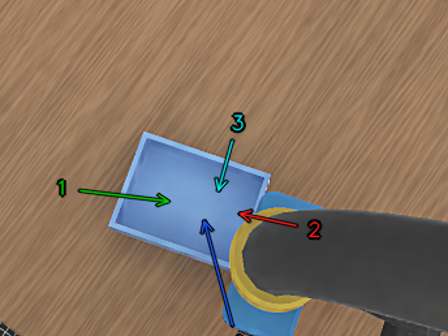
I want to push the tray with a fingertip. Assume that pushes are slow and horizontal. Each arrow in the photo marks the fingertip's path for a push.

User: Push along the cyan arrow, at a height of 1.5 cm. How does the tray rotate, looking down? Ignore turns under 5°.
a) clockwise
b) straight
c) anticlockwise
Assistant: a
